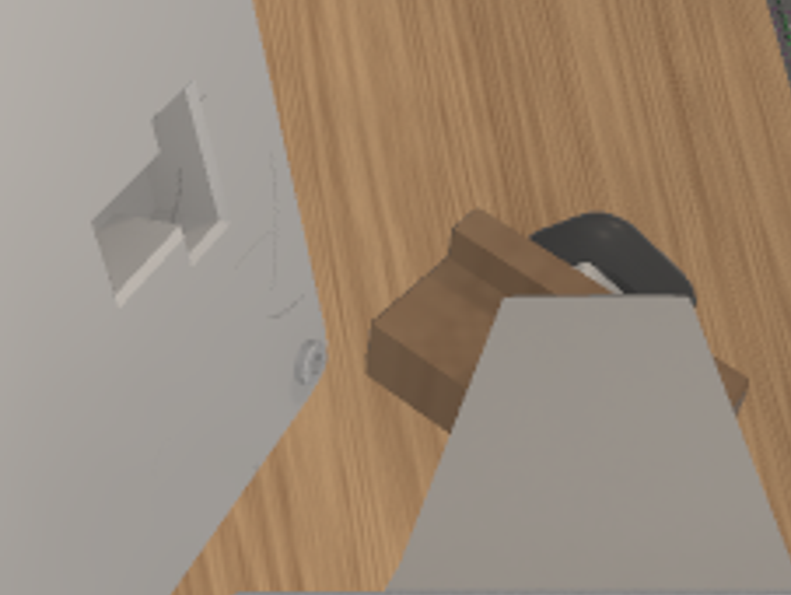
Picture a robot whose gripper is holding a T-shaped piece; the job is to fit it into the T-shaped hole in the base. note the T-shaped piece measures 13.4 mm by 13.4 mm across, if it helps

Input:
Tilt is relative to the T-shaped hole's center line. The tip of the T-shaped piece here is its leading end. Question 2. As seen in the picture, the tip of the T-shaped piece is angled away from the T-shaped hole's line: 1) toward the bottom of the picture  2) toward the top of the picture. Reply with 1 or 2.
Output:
2
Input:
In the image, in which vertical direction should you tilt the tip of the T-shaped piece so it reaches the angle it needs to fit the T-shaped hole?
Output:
Down
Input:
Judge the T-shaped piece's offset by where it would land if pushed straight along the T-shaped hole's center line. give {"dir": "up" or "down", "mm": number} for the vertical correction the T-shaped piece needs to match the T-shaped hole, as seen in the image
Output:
{"dir": "up", "mm": 3.7}
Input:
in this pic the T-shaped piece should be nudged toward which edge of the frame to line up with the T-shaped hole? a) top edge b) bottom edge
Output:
a
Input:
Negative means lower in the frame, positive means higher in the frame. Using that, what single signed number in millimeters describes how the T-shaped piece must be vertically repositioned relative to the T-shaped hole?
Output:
+3.7 mm
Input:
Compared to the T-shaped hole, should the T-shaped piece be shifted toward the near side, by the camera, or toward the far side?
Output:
Toward the near side, 3.2 mm.
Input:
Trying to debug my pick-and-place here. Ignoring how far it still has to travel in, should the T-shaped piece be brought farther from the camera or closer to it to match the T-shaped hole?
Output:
Closer
